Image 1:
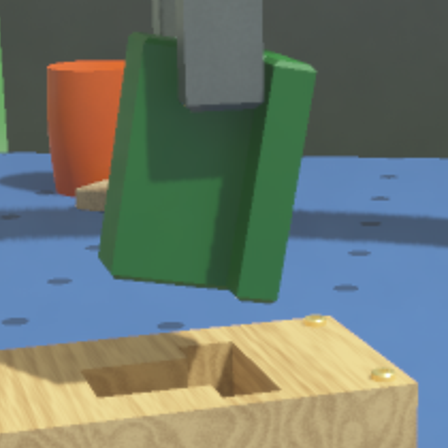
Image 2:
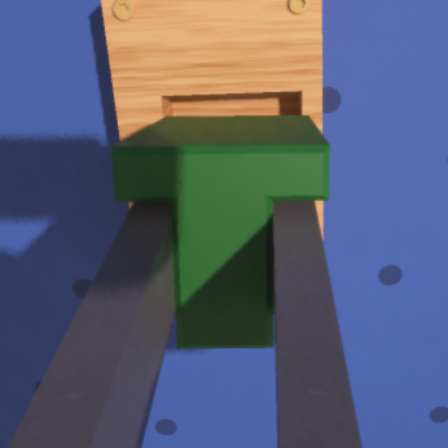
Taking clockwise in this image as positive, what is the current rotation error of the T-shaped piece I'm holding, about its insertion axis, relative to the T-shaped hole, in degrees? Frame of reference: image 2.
+2°
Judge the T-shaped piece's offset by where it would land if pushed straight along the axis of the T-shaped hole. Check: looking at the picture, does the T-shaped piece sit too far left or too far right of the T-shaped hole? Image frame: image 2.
Too far right
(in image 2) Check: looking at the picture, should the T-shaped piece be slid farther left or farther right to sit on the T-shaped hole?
Farther left
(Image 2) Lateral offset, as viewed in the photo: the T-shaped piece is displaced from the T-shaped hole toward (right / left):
Right
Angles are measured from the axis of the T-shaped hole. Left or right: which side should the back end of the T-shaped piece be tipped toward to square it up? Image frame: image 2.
Right
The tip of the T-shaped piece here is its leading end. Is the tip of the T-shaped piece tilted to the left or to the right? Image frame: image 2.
The tip is tilted to the right.
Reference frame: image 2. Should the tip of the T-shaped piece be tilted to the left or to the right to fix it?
The tip should be tilted to the left.
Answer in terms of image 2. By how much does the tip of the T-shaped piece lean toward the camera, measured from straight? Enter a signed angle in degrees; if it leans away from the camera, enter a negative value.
-11°
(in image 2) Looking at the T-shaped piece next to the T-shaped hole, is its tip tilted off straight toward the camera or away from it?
Its tip is tilted off away from the camera.
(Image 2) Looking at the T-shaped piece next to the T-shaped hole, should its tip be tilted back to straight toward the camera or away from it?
Its tip should be tilted back toward the camera.
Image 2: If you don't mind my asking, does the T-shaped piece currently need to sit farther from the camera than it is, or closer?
farther
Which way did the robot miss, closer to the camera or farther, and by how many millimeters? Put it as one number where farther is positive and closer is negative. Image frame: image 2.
-2 mm
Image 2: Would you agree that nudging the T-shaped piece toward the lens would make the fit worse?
Yes
